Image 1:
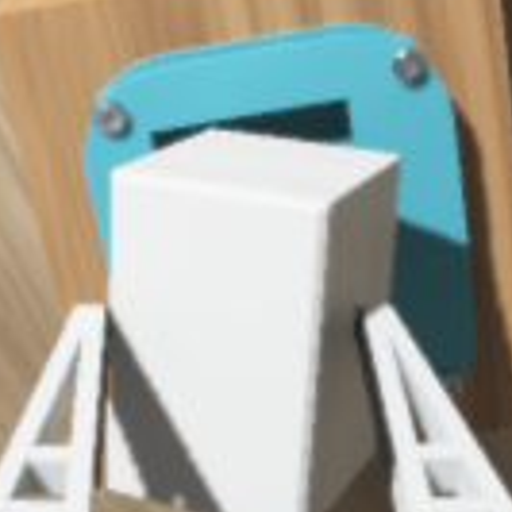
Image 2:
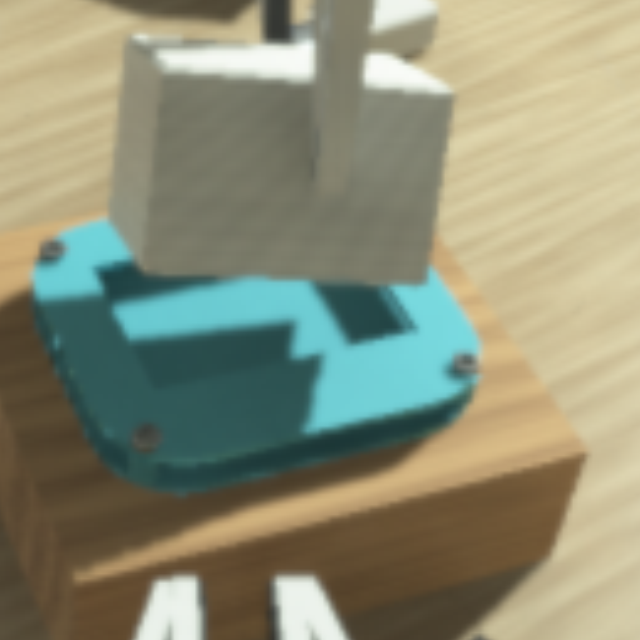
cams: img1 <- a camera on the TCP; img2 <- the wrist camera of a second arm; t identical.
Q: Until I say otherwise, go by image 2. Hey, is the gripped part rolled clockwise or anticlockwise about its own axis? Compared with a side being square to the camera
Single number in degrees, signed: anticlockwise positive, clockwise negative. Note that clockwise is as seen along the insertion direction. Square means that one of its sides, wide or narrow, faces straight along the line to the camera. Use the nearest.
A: 17

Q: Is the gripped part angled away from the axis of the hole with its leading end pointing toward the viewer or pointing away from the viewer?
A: toward

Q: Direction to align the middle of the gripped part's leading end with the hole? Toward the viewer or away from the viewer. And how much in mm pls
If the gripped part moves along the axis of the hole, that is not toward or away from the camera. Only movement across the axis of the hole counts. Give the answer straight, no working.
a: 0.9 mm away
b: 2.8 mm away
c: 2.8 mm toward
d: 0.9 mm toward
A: b

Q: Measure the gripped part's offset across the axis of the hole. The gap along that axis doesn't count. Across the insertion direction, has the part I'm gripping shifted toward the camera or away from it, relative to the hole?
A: It has shifted toward the camera.

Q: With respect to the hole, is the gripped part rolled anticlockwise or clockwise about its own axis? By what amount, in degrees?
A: 11° clockwise
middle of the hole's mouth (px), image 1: [273, 254]
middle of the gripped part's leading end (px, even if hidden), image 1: [297, 290]
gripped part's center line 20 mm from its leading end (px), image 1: [240, 334]
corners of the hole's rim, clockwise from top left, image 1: [149, 132], [347, 97], [385, 366], [205, 396]
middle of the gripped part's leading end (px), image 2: [262, 255]
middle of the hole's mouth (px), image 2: [254, 297]
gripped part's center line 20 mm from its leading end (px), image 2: [278, 127]
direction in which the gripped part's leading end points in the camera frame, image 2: [-0.10, 0.91, 0.41]
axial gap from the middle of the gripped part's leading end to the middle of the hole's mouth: 11.4 mm
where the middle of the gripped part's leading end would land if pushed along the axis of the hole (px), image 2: [255, 310]
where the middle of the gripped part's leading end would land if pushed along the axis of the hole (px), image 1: [291, 257]

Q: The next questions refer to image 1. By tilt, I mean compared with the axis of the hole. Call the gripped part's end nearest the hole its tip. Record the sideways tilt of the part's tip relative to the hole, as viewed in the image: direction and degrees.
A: Right, 24°

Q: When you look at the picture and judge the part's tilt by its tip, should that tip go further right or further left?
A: The tip should go further left.

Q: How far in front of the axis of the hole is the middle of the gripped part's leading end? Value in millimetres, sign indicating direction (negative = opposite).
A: -0.9
